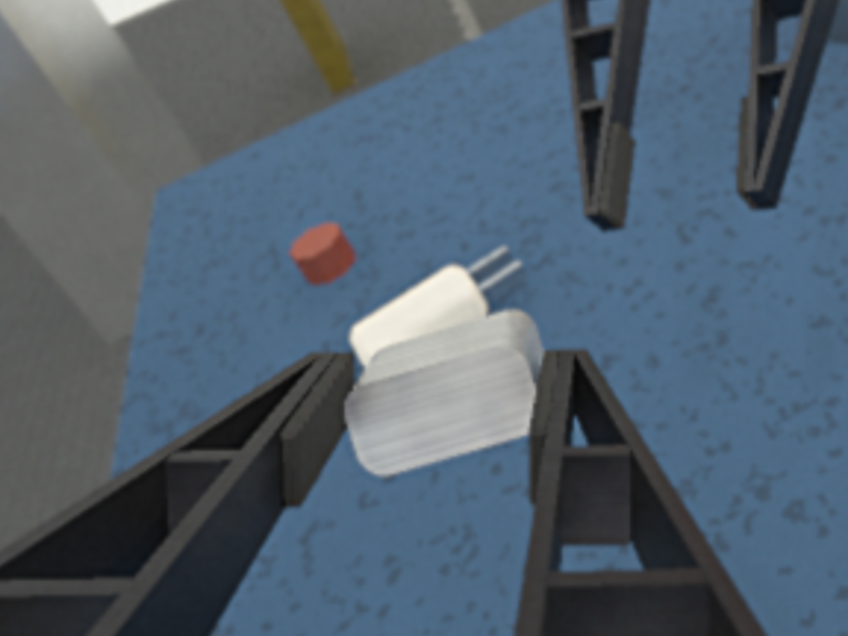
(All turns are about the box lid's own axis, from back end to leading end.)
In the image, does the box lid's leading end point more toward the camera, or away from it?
away
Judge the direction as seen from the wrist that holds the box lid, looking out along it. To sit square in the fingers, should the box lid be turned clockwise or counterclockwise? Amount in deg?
16 degrees clockwise
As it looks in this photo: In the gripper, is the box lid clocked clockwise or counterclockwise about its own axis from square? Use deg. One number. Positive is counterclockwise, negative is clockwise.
+16
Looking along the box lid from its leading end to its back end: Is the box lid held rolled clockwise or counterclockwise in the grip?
clockwise
